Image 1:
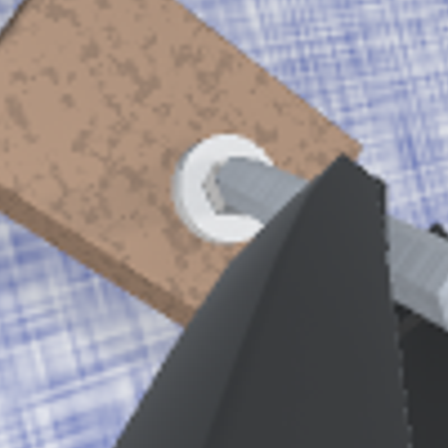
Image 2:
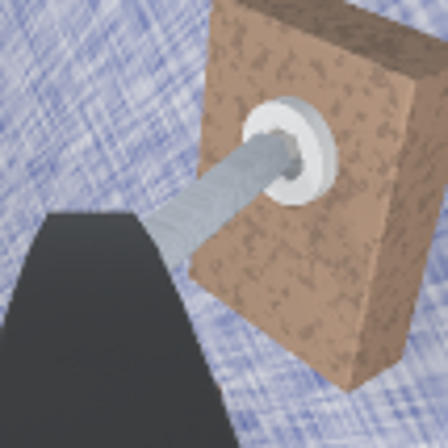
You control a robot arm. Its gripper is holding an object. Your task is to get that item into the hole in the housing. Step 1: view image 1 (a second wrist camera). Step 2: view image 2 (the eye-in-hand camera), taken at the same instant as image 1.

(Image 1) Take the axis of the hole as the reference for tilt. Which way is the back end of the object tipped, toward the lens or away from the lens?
Toward the lens

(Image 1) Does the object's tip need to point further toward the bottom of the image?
Yes
